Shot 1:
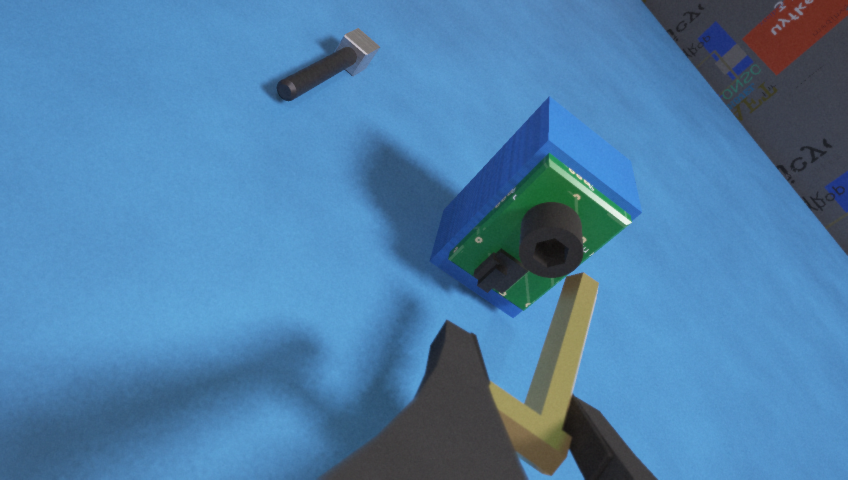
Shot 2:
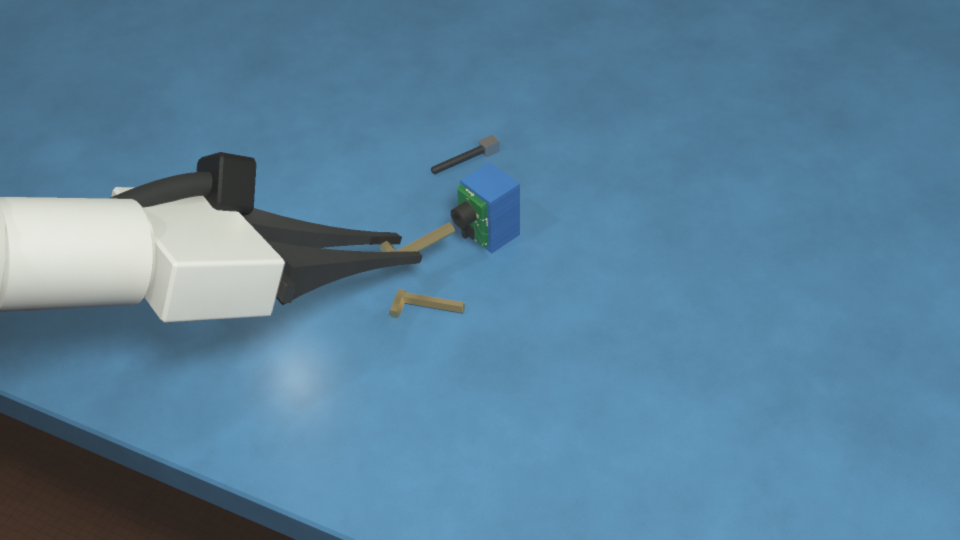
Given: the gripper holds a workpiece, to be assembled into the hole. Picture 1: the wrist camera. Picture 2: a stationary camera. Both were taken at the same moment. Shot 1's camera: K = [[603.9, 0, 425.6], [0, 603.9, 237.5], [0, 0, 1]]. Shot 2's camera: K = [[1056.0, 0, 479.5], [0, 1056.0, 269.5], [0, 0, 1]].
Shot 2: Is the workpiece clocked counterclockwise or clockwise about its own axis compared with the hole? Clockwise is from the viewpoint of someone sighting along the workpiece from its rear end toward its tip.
Counterclockwise
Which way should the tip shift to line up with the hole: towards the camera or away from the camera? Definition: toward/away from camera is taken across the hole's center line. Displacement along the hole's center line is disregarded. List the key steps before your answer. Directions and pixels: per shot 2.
Shot 2: tip at (452, 227), hole at (457, 218)
Shot 1: tip at (581, 285), hole at (550, 253)
Let g be the gap along the axis, d the offset away from shot 2's camera, and s the offset downward in shot 2
s ≈ 2.9 mm
In shot 2 it looks 5.5 mm out along the axis: 0.9 g + 0.44 d = 5.5
In shot 1 it looks 6.5 mm across the axis (right is positive): -0.99 d + 0.17 s = 6.5
Solving: g = 9.1 mm, d = -6.1 mm
Answer: Away
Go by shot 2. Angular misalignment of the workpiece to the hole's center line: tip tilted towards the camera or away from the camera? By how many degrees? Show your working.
Tip at (452, 227)
30 mm back along its center line: (412, 249)
If it were straight, that would be at (416, 250)
The difference has a component of 3.6 px away from the camera
At about 0.63 px/mm, that's 3.6 / 0.63 = 5.7 mm
Its rear end leans asin(5.7 / 30) = 11° that way, so its tip points towards the camera
Answer: 11° towards
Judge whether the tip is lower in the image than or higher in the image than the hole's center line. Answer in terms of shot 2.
Lower
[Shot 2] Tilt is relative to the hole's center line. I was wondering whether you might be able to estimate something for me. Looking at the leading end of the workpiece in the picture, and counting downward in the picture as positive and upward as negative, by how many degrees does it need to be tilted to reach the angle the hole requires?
-4°
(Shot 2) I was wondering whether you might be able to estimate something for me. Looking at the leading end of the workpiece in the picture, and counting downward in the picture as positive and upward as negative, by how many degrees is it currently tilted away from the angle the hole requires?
+4°
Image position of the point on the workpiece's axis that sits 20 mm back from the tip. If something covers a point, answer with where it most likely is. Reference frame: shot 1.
(563, 348)
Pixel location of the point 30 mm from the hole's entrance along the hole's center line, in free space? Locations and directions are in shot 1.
(550, 348)
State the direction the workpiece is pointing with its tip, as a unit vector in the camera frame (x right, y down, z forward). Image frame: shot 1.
[0.37, -0.53, 0.77]
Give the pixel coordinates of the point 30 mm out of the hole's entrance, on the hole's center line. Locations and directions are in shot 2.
(422, 241)
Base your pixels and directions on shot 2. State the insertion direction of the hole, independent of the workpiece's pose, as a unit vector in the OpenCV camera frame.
[0.75, -0.50, 0.44]
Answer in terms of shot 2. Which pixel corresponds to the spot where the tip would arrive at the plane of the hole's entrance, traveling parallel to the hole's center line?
(463, 220)
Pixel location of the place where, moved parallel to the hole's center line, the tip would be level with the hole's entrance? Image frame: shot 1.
(580, 259)
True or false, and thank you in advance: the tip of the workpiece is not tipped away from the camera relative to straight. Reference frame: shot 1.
False
